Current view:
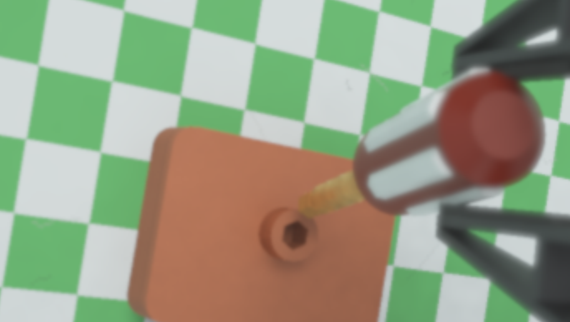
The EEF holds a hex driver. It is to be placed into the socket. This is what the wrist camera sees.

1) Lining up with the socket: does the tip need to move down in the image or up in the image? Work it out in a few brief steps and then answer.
Tip at [309, 205], socket at [295, 235]
Gap along the axis ≈ 3.9 mm
Pushed straight in, it lands at [300, 204]
Its miss has a component of 31.6 px up in the image
Scale that way ≈ 5.13 px/mm
Offset = 31.6 / 5.13 = 6.2 mm
Answer: Down
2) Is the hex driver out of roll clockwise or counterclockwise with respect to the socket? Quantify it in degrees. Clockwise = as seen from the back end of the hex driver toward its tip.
Counterclockwise, 4°
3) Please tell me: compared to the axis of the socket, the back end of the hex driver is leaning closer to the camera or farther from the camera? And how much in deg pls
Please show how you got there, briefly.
Tip at [309, 205]
50 mm back along its center line: [396, 169]
If it were straight, that would be at [456, 222]
The difference has a component of 60.7 px closer to the camera
At about 5.53 px/mm, that's 60.7 / 5.53 = 11.0 mm
Its back end leans asin(11.0 / 50) = 13° that way, so its tip points farther from the camera
Answer: Closer, 13°
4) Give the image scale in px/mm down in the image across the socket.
5.1
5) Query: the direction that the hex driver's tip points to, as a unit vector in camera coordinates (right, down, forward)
[-0.38, 0.10, 0.92]
